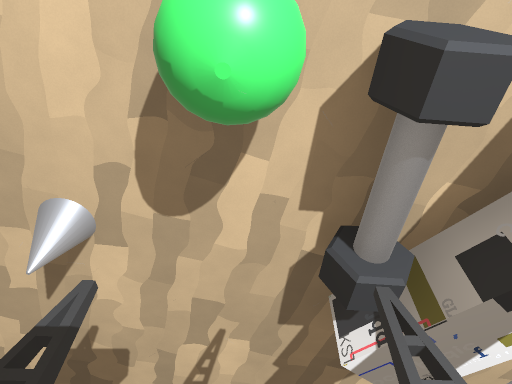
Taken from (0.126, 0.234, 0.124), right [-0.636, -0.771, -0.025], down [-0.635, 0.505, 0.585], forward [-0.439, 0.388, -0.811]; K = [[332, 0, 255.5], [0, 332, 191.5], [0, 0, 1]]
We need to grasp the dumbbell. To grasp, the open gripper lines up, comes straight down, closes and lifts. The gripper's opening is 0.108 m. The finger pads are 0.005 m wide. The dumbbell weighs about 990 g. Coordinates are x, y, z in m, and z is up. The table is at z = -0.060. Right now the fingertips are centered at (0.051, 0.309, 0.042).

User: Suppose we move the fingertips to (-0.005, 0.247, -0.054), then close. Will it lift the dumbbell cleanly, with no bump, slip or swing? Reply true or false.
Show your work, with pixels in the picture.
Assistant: Open fingertips: (294, 167) and (468, 170)
Their height above the table: 0.006 m
Way in: clear.
The fingers overlap it by 0.032 m from their tips.
Width at the pads: 0.023 m
Once gripped, the pads press on it head-on.
Weight: about 990 g
Center of mass: (395, 188), 0.001 m horizontally from the middle of where it's gripped
The pads can hold that.
Answer: true
